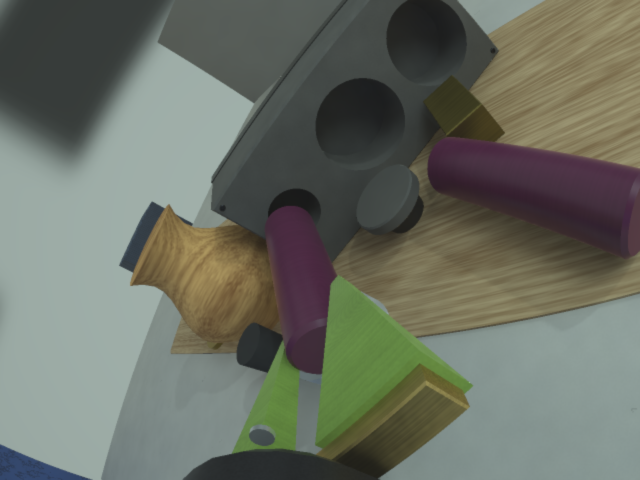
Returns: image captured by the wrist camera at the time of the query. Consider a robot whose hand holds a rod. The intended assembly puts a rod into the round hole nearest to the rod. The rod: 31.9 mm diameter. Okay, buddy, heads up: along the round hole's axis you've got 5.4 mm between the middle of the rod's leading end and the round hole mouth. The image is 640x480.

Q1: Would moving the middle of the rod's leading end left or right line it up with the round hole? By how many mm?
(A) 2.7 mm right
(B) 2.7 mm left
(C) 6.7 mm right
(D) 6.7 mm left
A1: C
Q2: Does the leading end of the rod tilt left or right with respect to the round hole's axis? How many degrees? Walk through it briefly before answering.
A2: Leading end at [289, 227]
50 mm back along its center line: [301, 269]
If it were straight, that would be at [305, 269]
The difference has a component of 3.3 px left
At about 1.9 px/mm, that's 3.3 / 1.9 = 1.7 mm
Its tail end leans asin(1.7 / 50) = 2° that way, so its leading end points right
So: 2 deg right
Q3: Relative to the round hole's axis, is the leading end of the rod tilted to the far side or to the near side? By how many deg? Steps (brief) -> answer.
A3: If it were straight, the rod would be seen about 28° from end-on
It's seen about 27° from end-on
Its tail end leans 28 - 27 = 1° to the near side, so its leading end points to the far side
So: 1 deg to the far side
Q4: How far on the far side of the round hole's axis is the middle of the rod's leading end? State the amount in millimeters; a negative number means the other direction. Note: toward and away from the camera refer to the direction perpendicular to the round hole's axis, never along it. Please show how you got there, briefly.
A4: Leading end at [289, 227], round hole at [294, 213]
Gap along the axis ≈ 5.4 mm
Pushed straight in, it lands at [287, 223]
Its miss has a component of 6.6 px to the far side
Scale that way ≈ 1.36 px/mm
Offset = 6.6 / 1.36 = 4.9 mm
So: +4.9
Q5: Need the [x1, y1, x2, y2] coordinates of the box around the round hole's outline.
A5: [267, 188, 320, 237]
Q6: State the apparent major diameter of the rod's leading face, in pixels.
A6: 43
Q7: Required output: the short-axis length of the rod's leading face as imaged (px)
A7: 38
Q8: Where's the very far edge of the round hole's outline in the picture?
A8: [303, 235]
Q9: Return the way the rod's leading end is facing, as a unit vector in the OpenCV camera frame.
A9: [-0.20, -0.47, 0.86]
